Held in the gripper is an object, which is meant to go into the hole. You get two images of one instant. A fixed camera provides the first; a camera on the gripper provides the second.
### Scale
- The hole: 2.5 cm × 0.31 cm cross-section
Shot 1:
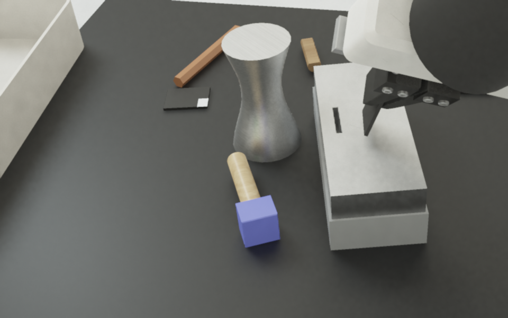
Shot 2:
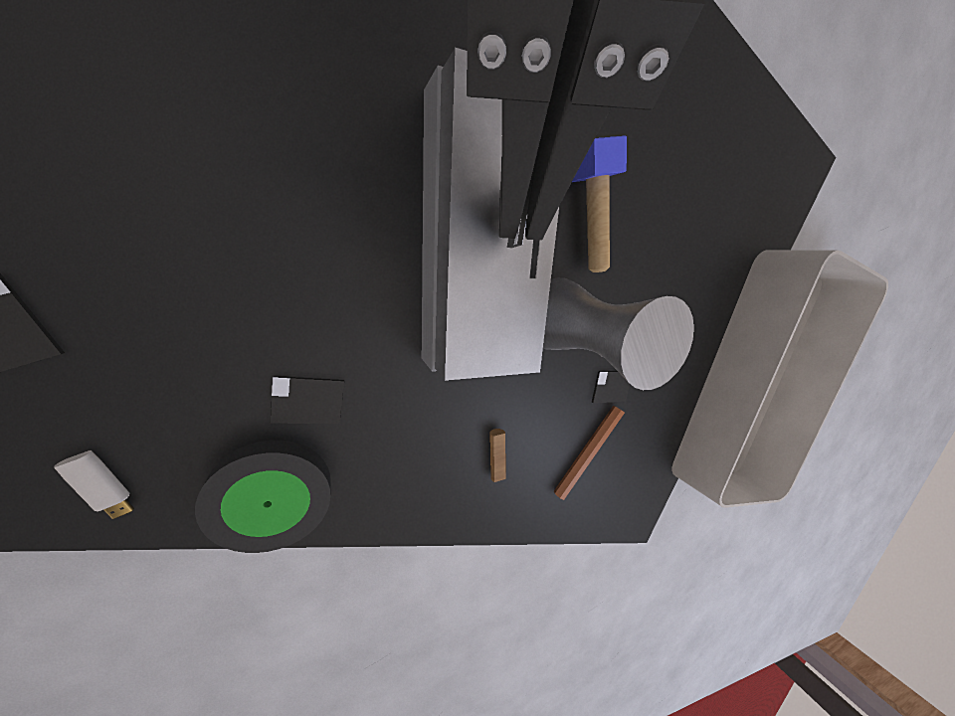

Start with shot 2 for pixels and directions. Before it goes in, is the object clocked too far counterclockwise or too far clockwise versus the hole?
clockwise
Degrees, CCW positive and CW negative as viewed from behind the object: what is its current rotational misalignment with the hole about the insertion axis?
-5°
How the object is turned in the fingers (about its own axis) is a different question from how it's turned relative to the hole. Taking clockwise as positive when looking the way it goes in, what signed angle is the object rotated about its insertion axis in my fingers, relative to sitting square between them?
5°
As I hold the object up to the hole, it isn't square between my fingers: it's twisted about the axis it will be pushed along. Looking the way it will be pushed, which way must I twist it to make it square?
Counterclockwise
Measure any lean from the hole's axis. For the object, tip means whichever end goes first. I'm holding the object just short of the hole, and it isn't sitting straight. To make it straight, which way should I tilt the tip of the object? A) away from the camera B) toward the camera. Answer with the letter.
B
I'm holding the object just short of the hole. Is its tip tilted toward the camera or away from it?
Away from the camera.
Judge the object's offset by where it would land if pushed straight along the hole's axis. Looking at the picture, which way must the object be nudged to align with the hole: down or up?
Down
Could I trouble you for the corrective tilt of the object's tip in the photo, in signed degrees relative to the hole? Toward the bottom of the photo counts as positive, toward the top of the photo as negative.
-3°
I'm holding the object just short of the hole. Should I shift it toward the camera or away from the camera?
I should shift it away from the camera.
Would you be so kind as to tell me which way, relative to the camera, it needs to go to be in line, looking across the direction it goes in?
Away from the camera
